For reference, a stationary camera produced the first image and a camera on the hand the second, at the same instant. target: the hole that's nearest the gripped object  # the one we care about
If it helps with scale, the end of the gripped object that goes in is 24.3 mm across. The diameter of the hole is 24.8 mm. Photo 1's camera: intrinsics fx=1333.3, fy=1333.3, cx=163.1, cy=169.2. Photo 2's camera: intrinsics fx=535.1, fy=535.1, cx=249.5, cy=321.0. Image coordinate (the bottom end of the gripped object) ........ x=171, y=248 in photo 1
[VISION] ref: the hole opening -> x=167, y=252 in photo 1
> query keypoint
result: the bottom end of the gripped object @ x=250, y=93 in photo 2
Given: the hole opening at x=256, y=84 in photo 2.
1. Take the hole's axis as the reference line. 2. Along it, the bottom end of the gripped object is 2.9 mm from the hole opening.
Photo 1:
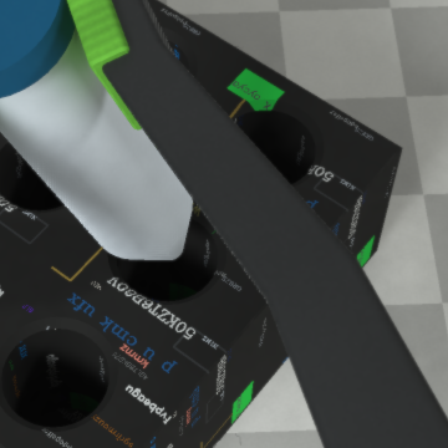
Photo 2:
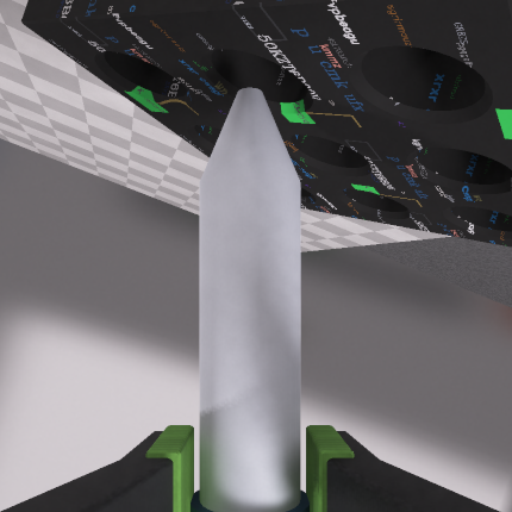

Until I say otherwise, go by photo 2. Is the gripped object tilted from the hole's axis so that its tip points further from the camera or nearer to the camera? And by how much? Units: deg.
3 degrees further
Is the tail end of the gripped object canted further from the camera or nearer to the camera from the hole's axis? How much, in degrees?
3 degrees nearer
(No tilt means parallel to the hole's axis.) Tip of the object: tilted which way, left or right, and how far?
19° to the left
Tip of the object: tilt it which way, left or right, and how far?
19° to the right
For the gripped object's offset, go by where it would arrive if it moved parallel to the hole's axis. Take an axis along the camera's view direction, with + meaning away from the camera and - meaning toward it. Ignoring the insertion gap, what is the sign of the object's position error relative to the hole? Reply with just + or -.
-
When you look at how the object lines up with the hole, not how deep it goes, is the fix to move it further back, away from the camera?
Yes
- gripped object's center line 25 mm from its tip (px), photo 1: x=136, y=204
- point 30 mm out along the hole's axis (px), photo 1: x=166, y=183
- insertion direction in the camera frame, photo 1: [0.01, 0.56, 0.83]
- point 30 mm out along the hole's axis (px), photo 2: x=216, y=201
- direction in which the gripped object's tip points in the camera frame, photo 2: [0.00, -1.00, 0.00]
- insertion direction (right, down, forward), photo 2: [0.33, -0.95, -0.01]
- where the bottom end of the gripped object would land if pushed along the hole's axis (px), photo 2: x=253, y=81
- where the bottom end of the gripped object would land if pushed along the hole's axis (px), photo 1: x=171, y=254
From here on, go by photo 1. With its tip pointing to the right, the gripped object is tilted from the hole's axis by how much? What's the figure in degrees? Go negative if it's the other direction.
18
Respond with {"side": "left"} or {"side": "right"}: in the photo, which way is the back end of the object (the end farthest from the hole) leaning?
{"side": "left"}
